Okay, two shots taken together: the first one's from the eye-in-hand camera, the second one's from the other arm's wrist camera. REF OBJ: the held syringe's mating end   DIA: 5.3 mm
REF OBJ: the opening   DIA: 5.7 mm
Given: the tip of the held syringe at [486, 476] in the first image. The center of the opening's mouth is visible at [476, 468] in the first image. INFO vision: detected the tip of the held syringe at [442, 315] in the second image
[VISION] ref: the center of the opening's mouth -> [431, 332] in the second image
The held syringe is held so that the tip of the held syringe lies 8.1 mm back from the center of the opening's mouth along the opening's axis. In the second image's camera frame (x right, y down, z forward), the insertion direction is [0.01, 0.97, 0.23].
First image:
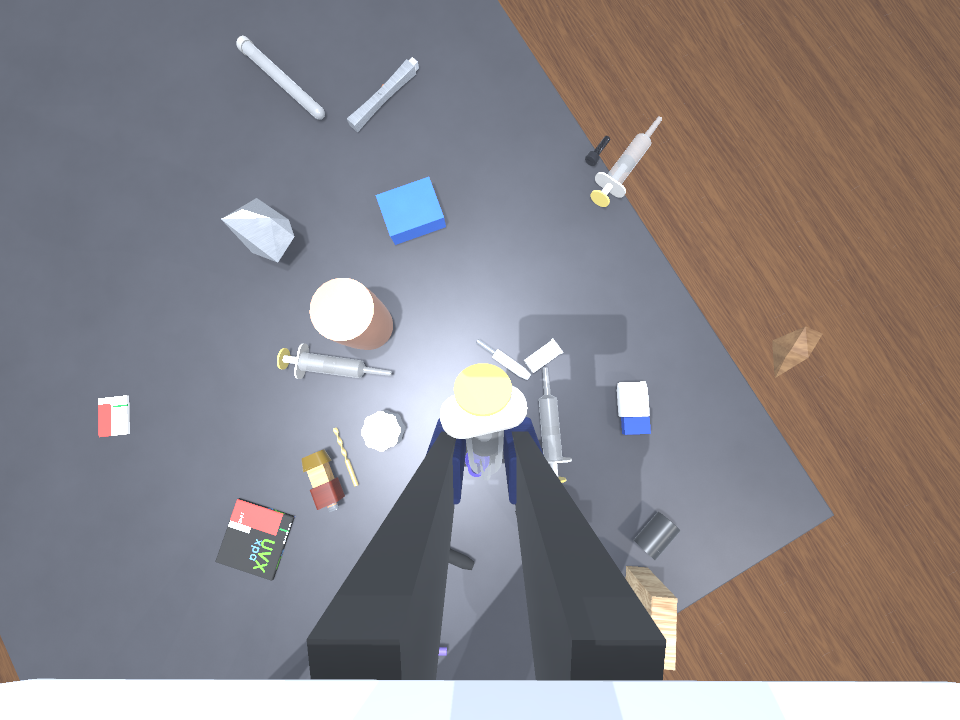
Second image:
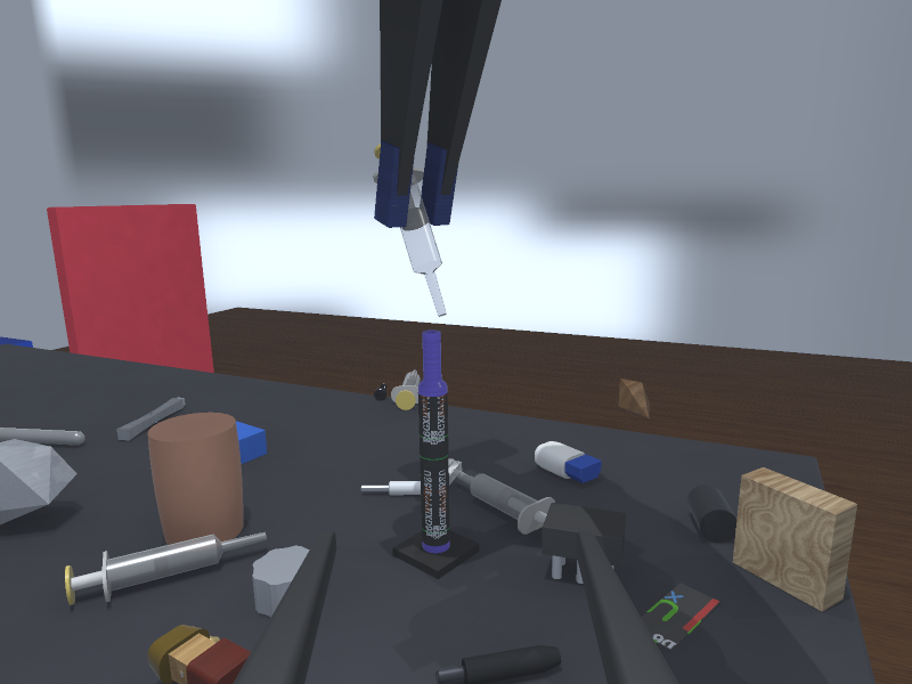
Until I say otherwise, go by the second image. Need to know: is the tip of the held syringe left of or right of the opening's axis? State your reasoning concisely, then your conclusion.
Leading end at [442, 315], opening at [431, 332]
Gap along the axis ≈ 8.1 mm
Pushed straight in, it lands at [442, 331]
Its miss has a component of 11.4 px right
Scale that way ≈ 2.07 px/mm
Offset = 11.4 / 2.07 = 5.5 mm
Answer: Right
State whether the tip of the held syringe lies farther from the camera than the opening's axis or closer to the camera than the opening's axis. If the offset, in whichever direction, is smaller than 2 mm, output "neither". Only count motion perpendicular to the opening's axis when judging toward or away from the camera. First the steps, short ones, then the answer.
Leading end at [442, 315], opening at [431, 332]
Gap along the axis ≈ 8.1 mm
Pushed straight in, it lands at [442, 331]
Its miss has a component of 0.3 px farther from the camera
Scale that way ≈ 0.45 px/mm
Offset = 0.3 / 0.45 = 0.7 mm
Answer: neither
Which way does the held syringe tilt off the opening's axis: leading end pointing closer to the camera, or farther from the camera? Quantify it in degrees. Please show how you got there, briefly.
If it were straight, the held syringe would be seen about 79° from end-on
It's seen about 102° from end-on
Its back end leans 102 - 79 = 23° farther from the camera, so its leading end points closer to the camera
Answer: 23 degrees closer
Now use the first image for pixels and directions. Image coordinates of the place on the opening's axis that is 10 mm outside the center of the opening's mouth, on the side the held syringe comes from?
[475, 472]
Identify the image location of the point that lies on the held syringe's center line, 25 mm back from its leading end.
[485, 459]
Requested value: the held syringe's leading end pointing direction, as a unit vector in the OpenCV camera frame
[0.02, 0.55, 0.84]
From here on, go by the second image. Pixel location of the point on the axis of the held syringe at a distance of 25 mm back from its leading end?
[427, 267]
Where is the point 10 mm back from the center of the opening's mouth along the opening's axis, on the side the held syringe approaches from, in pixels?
[430, 311]
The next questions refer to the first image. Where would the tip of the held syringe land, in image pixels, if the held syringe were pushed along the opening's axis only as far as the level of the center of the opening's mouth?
[486, 473]
